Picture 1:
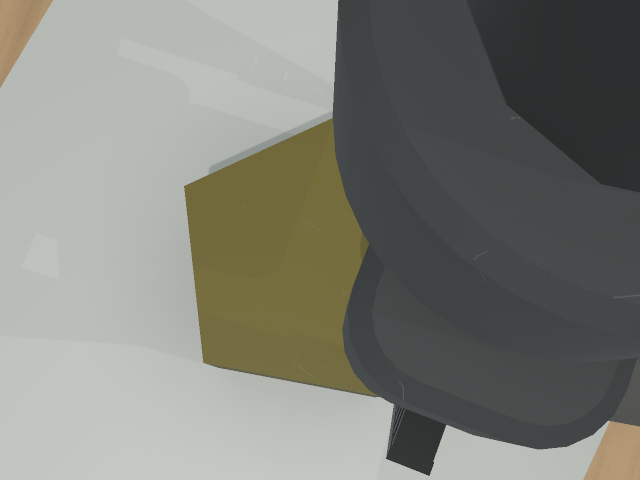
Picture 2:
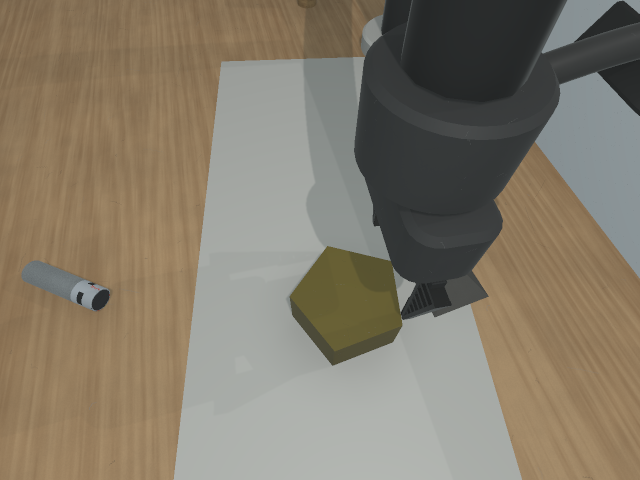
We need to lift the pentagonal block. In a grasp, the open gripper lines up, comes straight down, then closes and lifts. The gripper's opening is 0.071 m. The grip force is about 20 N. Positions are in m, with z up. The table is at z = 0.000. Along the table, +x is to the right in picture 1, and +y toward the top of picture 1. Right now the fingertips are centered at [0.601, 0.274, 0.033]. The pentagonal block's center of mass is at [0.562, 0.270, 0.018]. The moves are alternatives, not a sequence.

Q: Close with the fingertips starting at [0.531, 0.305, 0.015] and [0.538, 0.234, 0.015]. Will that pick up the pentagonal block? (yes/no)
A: yes

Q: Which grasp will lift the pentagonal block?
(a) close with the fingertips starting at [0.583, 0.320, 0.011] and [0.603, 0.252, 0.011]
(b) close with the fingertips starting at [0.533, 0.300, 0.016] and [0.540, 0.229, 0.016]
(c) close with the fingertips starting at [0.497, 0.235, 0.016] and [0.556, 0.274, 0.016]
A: (b)

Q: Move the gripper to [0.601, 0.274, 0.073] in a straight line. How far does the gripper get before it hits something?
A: All the way

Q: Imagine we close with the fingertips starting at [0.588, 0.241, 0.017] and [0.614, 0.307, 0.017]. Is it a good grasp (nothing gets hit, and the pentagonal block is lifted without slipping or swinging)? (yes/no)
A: no

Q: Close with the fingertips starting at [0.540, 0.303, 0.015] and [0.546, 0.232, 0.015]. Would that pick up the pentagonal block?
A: Yes.

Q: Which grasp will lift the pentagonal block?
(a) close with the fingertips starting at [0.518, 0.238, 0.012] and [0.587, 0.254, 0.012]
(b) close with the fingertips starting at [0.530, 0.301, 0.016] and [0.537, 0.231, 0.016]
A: (b)
